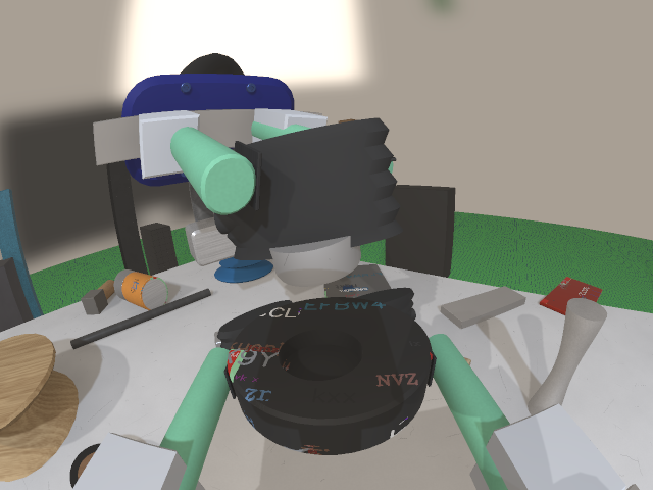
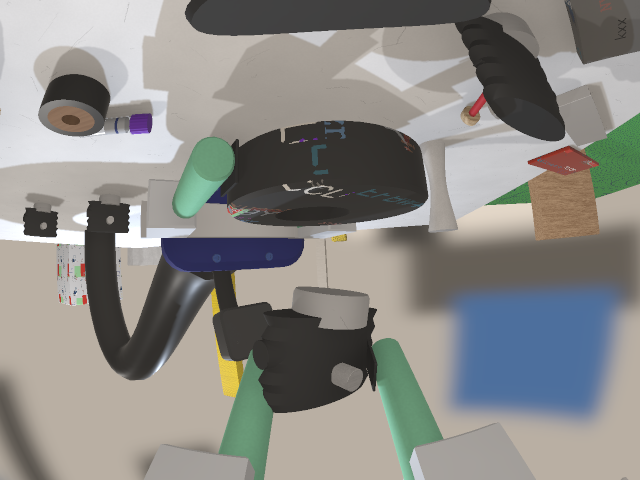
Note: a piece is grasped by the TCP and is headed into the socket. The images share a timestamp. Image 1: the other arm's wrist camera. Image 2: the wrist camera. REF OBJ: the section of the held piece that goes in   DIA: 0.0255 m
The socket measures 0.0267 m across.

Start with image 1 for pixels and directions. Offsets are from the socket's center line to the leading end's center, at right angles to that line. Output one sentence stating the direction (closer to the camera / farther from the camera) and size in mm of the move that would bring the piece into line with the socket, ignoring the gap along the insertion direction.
Move it 6 mm closer to the camera.
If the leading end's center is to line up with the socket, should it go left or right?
left
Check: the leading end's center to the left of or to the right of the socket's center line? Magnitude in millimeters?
right, 2 mm
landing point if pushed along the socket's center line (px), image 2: (326, 211)
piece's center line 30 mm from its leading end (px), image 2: (322, 374)
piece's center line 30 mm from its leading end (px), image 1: (295, 163)
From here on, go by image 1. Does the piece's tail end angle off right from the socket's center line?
no
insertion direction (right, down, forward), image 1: [0.06, 0.96, 0.27]
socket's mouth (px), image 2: (312, 214)
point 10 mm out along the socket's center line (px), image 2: (314, 242)
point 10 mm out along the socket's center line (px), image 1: (318, 325)
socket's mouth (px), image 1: (320, 351)
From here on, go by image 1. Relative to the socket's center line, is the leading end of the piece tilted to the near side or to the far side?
far side
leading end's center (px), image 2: (332, 291)
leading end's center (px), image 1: (318, 265)
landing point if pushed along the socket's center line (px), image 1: (324, 339)
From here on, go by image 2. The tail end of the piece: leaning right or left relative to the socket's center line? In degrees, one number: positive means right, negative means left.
-9.6
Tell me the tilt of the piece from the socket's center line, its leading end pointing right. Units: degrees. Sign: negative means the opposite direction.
9.6
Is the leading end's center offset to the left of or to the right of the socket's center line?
right
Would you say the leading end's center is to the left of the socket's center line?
no
